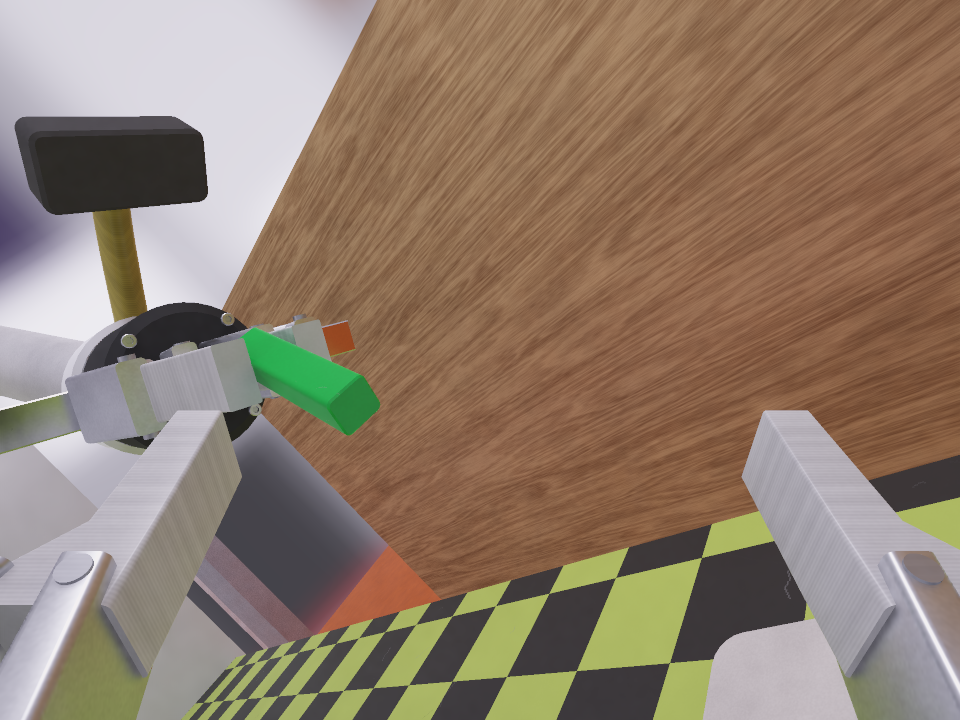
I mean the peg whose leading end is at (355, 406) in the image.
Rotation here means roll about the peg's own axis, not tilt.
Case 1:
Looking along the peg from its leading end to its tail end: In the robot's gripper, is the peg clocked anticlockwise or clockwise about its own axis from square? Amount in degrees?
Anticlockwise, 25°
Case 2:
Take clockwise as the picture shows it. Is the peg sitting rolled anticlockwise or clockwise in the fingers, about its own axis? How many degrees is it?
Anticlockwise, 25°
